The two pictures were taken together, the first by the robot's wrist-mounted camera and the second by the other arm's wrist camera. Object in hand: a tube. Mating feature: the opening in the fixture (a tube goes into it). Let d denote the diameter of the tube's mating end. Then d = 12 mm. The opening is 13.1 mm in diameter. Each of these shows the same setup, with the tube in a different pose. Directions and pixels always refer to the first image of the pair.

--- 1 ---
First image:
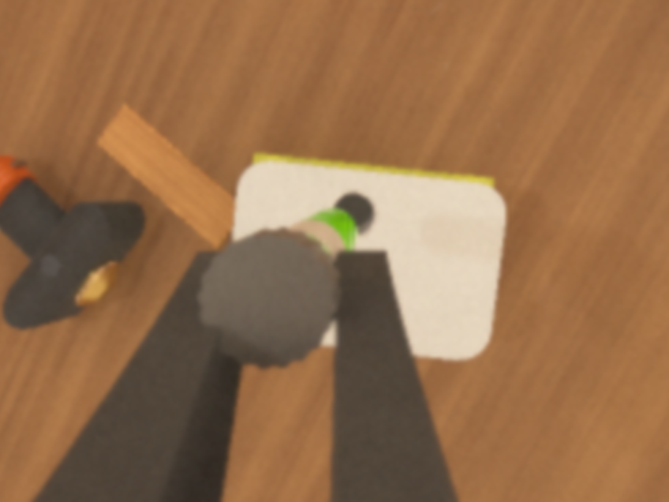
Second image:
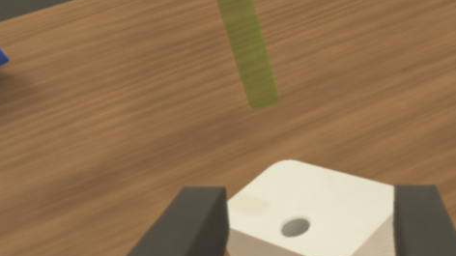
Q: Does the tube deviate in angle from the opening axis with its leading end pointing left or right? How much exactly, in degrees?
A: right, 2 deg
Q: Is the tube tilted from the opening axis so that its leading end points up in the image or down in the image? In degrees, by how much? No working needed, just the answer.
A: 0 deg
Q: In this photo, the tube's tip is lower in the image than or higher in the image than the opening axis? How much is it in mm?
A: lower, 1.2 mm
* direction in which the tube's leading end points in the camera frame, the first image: [0.08, -0.11, 0.99]

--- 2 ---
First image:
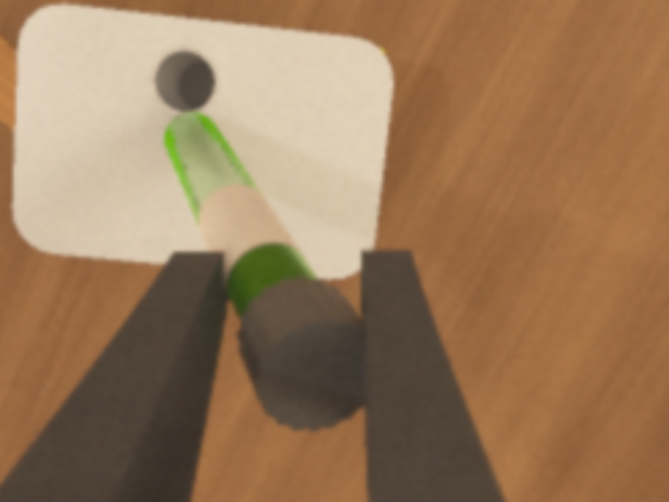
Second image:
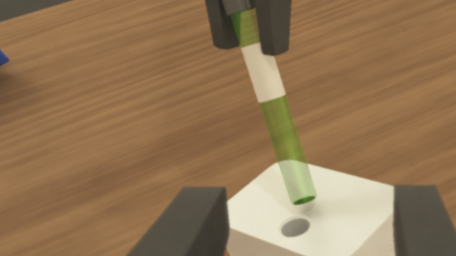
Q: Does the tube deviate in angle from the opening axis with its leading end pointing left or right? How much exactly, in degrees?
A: left, 14 deg
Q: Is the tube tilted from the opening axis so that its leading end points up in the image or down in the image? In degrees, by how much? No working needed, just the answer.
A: up, 14 deg
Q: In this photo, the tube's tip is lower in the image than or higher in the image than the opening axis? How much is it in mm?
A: lower, 12.0 mm
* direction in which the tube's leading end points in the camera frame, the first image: [-0.30, -0.41, 0.86]

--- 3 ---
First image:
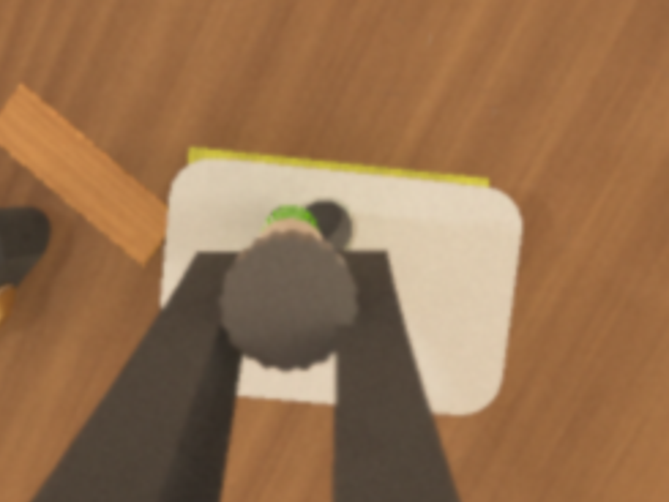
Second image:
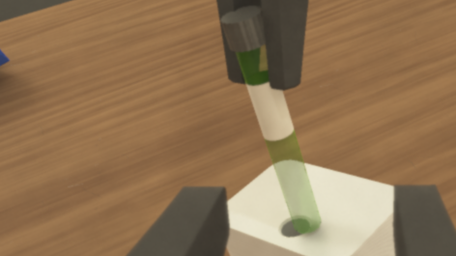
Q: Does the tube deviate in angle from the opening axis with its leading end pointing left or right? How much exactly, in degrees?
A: 0 deg
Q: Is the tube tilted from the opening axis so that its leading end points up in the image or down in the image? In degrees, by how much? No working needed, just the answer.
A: 0 deg
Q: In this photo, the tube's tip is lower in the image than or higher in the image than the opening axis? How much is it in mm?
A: lower, 0.2 mm
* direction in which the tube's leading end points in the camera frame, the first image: [-0.05, -0.12, 0.99]

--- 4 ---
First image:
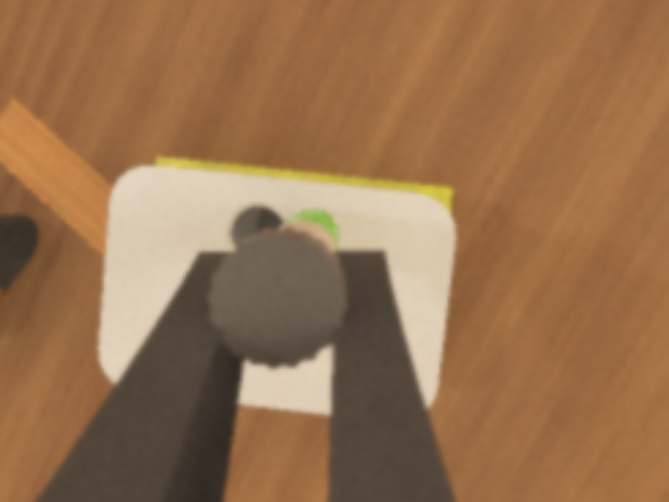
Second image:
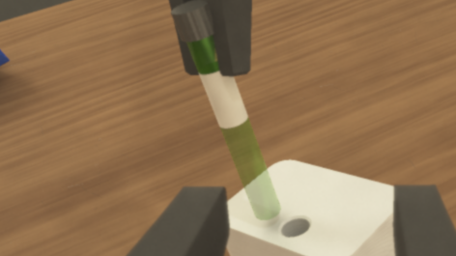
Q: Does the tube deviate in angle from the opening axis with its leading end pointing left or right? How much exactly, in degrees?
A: left, 2 deg
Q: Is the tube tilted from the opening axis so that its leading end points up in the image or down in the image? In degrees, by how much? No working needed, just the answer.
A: up, 1 deg
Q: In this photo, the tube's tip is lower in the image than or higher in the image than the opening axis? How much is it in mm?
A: higher, 0.3 mm
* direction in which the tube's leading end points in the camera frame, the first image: [0.02, -0.11, 0.99]
